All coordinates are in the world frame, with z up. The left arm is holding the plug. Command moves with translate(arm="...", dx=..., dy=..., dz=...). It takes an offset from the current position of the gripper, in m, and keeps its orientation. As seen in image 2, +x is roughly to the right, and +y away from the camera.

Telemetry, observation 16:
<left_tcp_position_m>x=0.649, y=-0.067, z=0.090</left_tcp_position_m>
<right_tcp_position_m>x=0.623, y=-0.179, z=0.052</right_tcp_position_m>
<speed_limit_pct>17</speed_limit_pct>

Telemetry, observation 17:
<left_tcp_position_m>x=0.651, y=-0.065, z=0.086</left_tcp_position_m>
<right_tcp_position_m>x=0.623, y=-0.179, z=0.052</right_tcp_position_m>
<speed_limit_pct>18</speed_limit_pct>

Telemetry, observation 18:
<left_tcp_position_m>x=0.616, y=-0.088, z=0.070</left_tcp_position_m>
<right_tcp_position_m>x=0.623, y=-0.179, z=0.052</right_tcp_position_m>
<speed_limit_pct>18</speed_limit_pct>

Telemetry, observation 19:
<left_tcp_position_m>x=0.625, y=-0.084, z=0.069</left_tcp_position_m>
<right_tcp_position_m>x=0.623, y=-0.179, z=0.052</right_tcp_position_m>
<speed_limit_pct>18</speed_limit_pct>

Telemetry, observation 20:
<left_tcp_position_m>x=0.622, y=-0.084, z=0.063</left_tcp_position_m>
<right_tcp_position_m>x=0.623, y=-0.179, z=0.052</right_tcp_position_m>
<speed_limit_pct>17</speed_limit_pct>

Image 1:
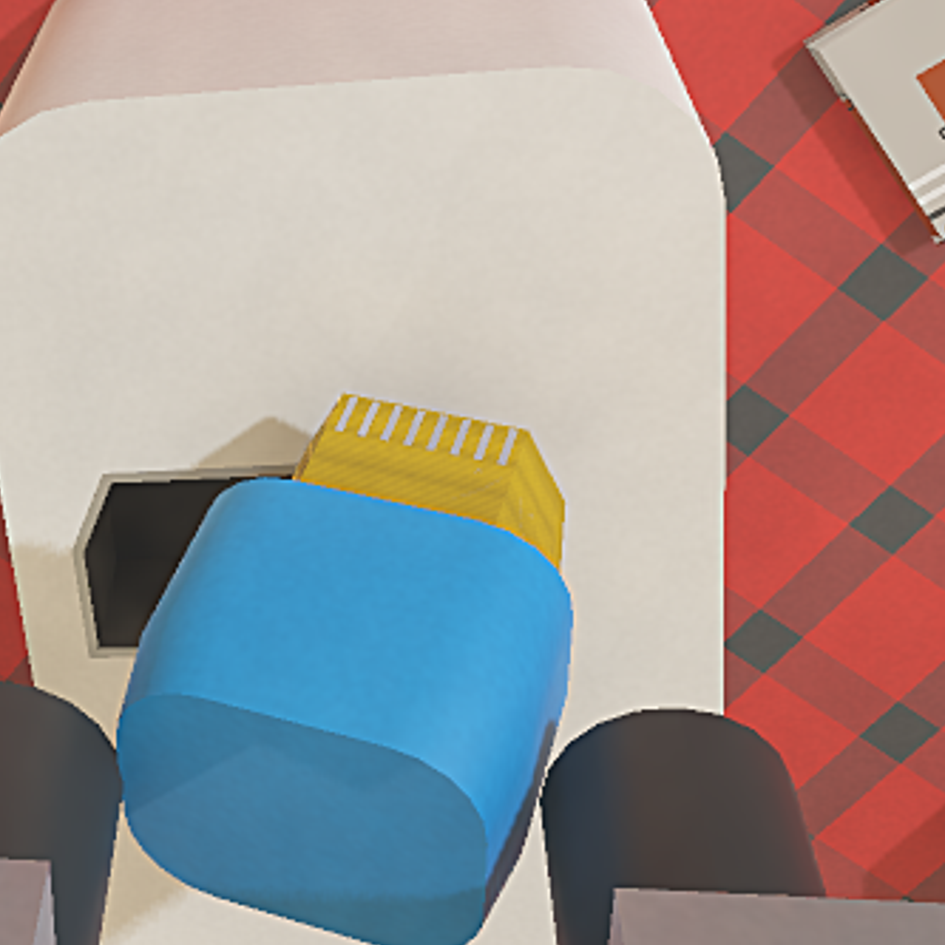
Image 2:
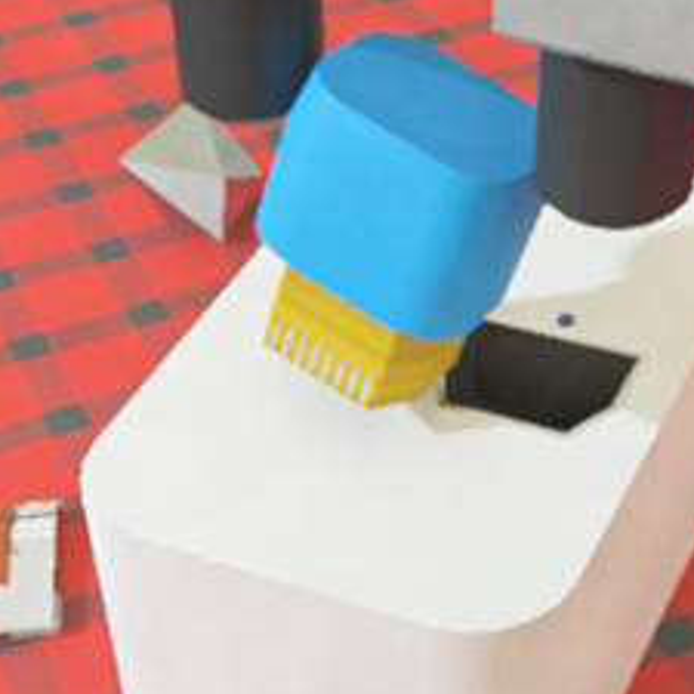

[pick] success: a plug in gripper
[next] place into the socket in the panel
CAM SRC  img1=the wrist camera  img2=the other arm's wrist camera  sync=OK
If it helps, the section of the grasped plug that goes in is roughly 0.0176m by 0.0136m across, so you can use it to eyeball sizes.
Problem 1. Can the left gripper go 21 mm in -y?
translate(arm="left", dx=0.000, dy=-0.021, dz=0.000)
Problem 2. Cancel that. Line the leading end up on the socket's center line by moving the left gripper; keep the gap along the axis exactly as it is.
translate(arm="left", dx=0.018, dy=0.000, dz=0.000)
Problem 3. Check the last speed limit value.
17%
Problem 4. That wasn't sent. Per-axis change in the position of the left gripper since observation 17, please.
x=-0.029, y=-0.019, z=-0.023
